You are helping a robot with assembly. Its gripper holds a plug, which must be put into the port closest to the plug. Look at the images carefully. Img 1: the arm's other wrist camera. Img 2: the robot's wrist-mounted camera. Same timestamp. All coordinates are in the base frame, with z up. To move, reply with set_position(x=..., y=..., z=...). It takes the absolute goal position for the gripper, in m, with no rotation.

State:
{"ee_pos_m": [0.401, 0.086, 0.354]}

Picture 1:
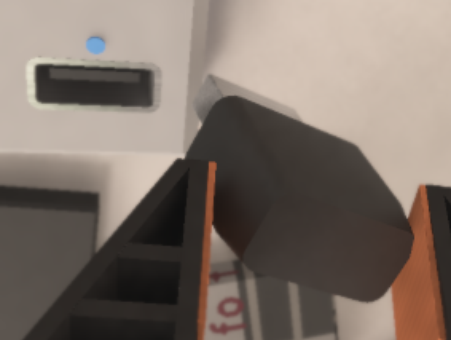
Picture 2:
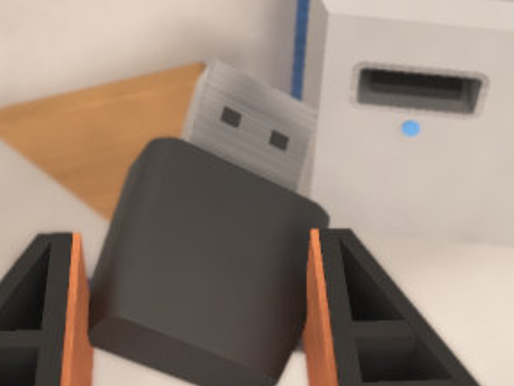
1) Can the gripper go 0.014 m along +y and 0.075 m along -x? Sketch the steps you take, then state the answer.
Now at [0.401, 0.086, 0.354]
Move by [-0.075, 0.014, 0.000]
x: 0.401 - 0.075 = 0.326
y: 0.086 + 0.014 = 0.100
z: 0.354 + 0.000 = 0.354
So: set_position(x=0.326, y=0.100, z=0.354)
